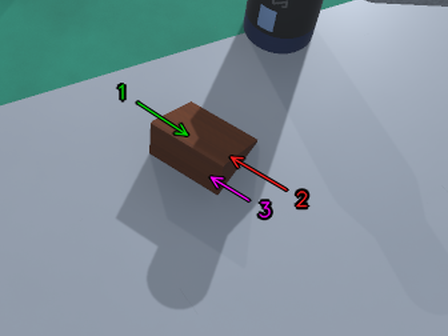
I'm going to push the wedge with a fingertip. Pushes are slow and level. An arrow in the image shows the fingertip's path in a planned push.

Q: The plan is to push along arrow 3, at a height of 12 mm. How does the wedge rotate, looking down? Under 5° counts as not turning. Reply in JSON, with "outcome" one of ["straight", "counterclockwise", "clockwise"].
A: {"outcome": "clockwise"}
